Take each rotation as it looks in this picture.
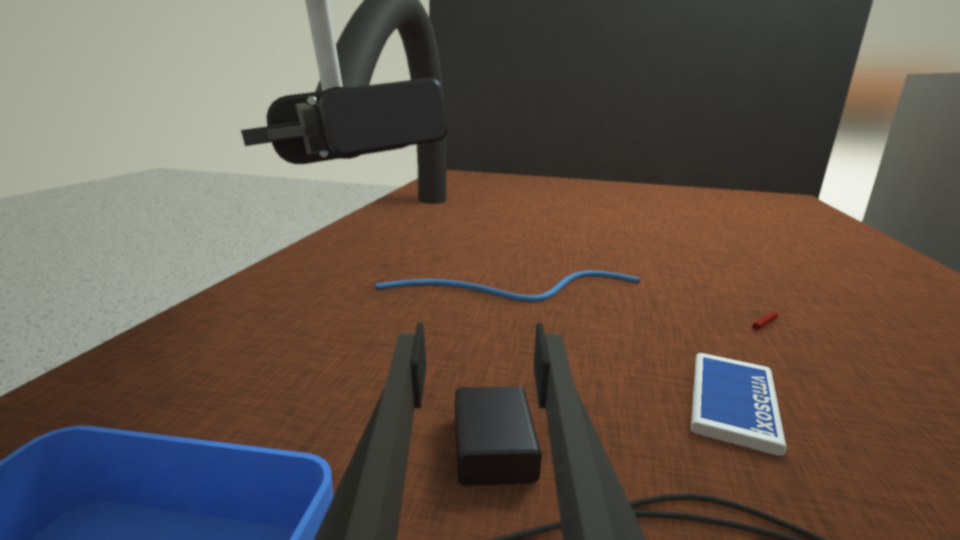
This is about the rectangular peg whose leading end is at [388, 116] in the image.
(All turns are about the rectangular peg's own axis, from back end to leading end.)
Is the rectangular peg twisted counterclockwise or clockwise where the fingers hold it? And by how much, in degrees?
0°
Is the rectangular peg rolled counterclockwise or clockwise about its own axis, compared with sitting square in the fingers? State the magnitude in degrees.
0°
